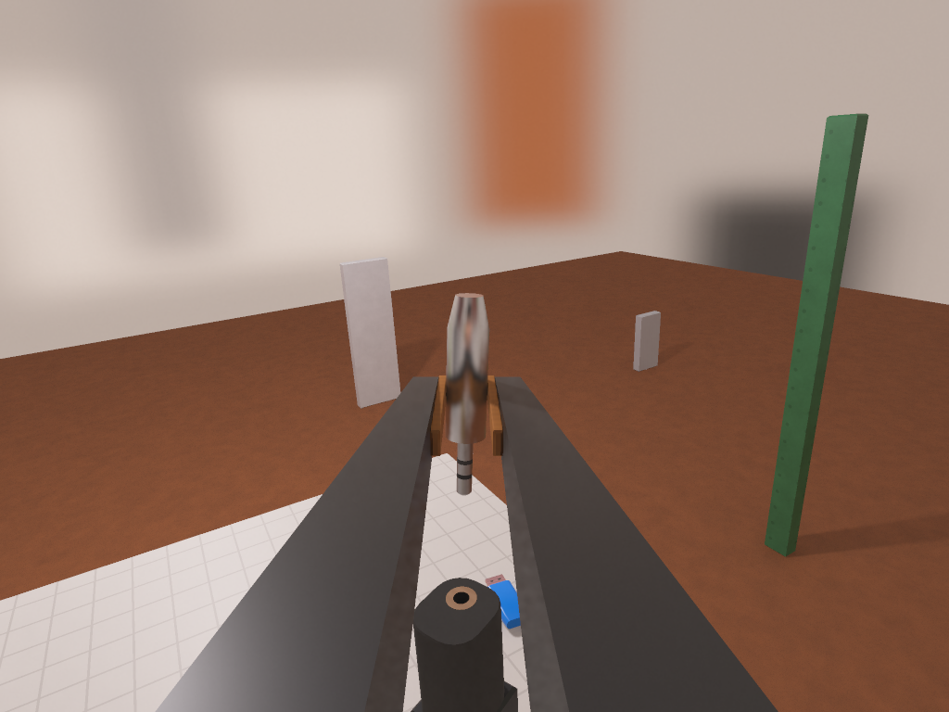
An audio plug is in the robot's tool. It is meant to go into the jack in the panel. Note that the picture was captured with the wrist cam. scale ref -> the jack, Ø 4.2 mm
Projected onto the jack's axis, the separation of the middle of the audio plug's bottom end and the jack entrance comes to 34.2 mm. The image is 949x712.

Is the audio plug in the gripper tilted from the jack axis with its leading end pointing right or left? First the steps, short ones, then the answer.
Leading end at [464, 492]
30 mm back along its center line: [467, 366]
If it were straight, that would be at [456, 370]
The difference has a component of 11.5 px right
At about 4.71 px/mm, that's 11.5 / 4.71 = 2.4 mm
Its top leans asin(2.4 / 30) = 5° that way, so its leading end points left
So: Left
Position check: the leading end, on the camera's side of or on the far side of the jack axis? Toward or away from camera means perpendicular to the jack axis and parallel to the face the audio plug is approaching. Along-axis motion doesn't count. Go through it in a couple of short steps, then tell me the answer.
Leading end at [464, 492], jack at [461, 597]
Gap along the axis ≈ 34.2 mm
Pushed straight in, it lands at [471, 611]
Its miss has a component of 14.3 px towards the camera
Scale that way ≈ 3.0 px/mm
Offset = 14.3 / 3.0 = 4.8 mm
So: Camera's side
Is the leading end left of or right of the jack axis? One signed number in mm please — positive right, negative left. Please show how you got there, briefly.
Leading end at [464, 492], jack at [461, 597]
Gap along the axis ≈ 34.2 mm
Pushed straight in, it lands at [471, 611]
Its miss has a component of 9.2 px right
Scale that way ≈ 3.98 px/mm
Offset = 9.2 / 3.98 = 2.3 mm
So: 2.3
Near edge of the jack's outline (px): [461, 604]
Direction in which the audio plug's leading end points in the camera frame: [-0.03, 0.97, 0.25]
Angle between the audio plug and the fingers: 90°
